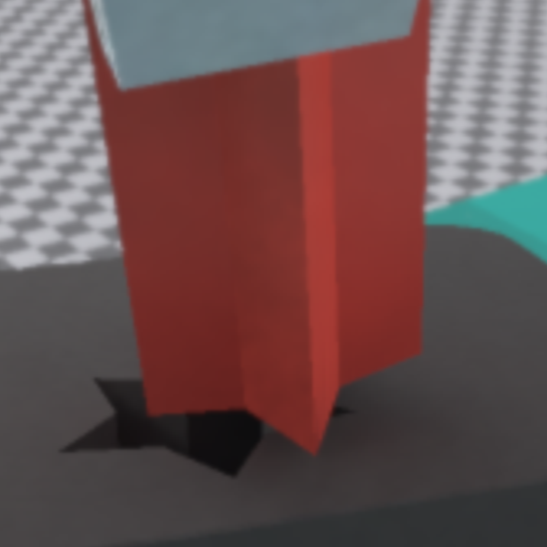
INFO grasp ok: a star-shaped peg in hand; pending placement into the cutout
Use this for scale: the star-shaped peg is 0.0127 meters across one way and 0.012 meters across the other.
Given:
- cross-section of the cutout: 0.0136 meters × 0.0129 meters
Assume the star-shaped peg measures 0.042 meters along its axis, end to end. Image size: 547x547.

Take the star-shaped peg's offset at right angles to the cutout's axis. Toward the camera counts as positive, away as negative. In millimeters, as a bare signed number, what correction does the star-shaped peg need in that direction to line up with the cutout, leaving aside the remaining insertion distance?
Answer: 1
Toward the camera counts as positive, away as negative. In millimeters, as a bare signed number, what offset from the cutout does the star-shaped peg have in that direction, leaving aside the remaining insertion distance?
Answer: -1
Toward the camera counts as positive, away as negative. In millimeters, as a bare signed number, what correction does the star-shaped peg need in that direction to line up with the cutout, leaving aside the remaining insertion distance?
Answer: 1
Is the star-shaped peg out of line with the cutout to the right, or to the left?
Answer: right
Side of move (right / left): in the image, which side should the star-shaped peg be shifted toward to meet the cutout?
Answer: Left
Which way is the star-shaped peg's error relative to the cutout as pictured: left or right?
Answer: Right
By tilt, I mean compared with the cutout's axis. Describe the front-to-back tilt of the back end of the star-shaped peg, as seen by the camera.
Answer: Leaning toward the camera
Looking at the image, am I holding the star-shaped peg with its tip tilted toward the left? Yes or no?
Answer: No
